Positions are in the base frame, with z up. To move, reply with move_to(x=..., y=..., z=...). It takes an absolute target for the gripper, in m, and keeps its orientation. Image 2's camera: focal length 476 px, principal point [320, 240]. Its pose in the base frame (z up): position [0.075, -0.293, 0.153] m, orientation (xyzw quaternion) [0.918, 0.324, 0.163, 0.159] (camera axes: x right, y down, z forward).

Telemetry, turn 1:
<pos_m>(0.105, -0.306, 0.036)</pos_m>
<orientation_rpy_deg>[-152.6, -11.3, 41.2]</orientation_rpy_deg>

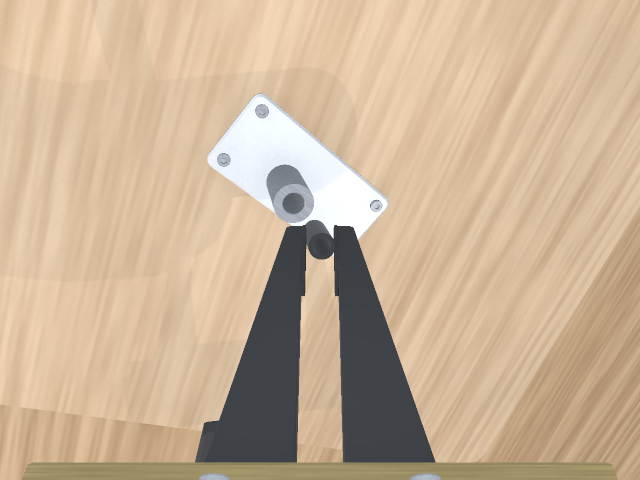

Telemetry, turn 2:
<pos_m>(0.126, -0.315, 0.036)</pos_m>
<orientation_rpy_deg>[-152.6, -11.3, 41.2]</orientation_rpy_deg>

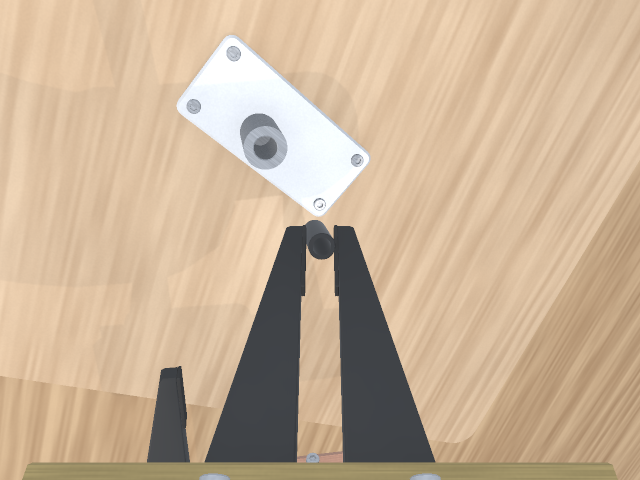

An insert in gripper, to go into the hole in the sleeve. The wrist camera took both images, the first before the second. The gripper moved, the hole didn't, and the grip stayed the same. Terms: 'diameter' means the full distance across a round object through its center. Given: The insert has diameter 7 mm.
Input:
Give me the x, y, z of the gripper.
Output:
(0.126, -0.315, 0.036)
